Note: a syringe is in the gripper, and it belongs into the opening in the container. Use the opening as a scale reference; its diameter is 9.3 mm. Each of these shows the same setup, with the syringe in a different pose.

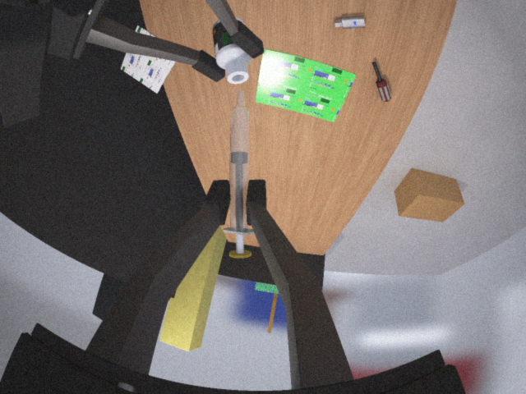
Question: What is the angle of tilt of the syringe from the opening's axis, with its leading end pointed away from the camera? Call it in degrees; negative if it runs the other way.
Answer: -3.2
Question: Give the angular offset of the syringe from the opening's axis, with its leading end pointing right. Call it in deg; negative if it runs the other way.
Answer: 10.8
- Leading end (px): x=240, y=91
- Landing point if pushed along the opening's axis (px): x=236, y=72

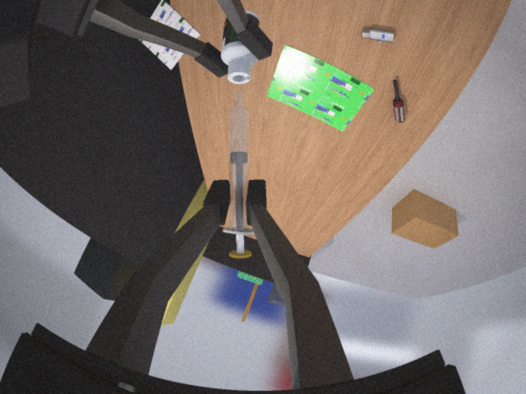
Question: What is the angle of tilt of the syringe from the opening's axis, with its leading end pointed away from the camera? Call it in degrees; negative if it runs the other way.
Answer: 0.0
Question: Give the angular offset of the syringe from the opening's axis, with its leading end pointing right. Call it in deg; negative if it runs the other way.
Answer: -0.3
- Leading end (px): x=239, y=91
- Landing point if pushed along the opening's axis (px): x=240, y=78

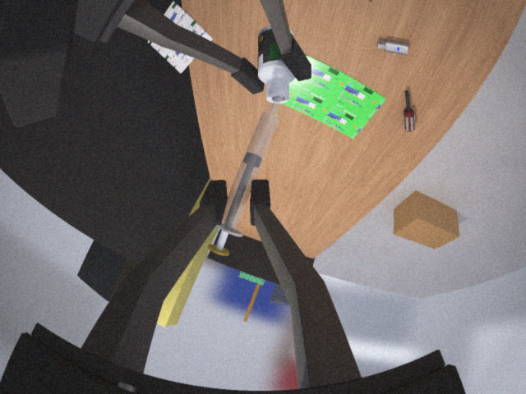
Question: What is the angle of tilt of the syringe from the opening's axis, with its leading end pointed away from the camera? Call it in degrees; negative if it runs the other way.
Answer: 4.7
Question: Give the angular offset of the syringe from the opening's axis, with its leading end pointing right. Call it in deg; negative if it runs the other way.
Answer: 21.0
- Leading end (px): x=277, y=99
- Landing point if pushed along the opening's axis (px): x=277, y=97

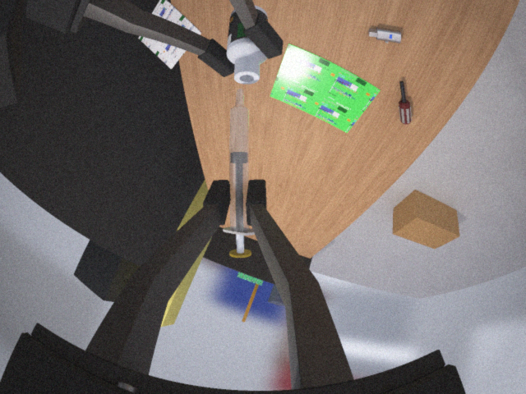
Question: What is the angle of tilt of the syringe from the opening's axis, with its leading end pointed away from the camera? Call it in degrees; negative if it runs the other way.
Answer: -2.1
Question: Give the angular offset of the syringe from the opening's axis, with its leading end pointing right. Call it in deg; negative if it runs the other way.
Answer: -0.2
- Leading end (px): x=240, y=90
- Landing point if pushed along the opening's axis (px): x=240, y=84

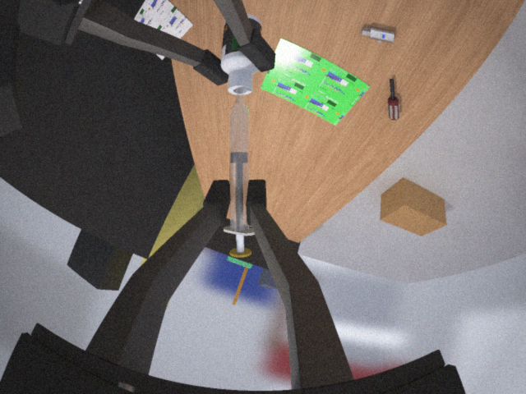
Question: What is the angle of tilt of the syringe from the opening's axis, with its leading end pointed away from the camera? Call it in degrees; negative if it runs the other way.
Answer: 0.0
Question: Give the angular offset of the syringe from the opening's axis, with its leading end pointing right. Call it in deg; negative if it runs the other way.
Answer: 0.0
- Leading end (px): x=240, y=88
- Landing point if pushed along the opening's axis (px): x=240, y=88

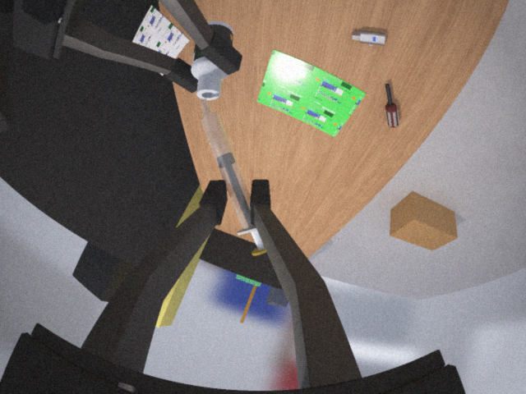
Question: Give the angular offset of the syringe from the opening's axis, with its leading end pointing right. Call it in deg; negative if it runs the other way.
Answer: -21.1
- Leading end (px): x=203, y=99
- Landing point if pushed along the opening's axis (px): x=203, y=96

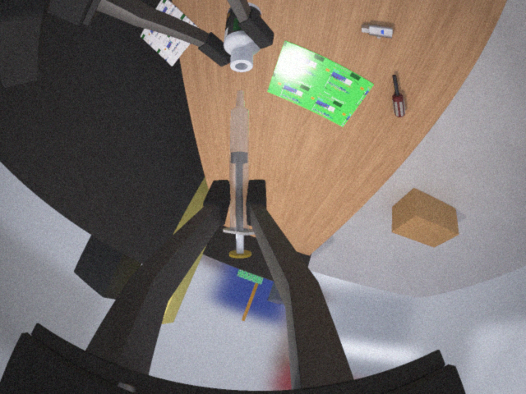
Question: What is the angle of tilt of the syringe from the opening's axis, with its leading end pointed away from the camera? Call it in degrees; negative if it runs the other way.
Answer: 0.0
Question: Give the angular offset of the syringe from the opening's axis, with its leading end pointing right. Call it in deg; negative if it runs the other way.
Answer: 0.0
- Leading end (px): x=240, y=91
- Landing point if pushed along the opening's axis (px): x=241, y=66

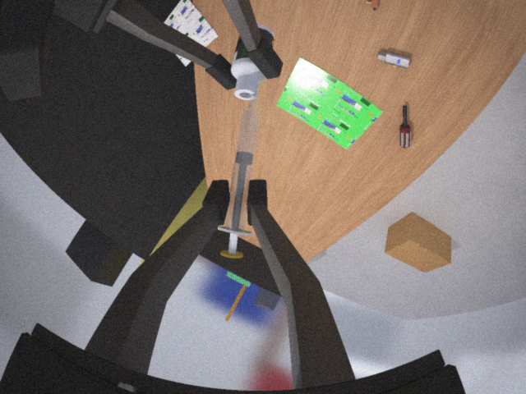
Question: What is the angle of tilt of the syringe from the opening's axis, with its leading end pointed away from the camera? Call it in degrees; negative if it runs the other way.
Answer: 3.2
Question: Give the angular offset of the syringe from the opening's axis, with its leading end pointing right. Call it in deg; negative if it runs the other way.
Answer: 0.7
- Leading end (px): x=254, y=95
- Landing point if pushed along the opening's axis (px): x=254, y=94
